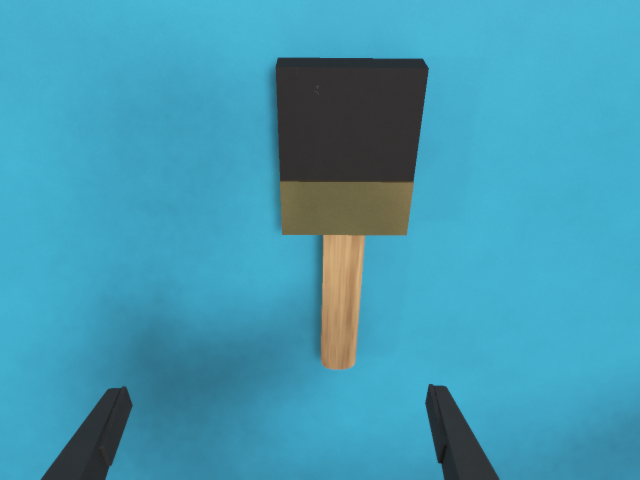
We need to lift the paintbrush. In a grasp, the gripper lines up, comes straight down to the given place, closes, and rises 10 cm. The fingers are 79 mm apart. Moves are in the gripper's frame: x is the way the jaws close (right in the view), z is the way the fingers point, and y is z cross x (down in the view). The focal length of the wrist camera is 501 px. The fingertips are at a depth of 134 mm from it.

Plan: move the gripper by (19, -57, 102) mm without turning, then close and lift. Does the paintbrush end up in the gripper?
Yes.

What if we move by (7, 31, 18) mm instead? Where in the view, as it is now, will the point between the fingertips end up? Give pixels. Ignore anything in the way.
(308, 408)

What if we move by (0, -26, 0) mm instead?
(273, 324)

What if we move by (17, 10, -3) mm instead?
(341, 424)

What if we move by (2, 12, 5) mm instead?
(287, 407)

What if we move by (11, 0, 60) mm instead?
(319, 257)

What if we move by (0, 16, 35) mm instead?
(286, 340)

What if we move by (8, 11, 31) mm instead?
(310, 338)
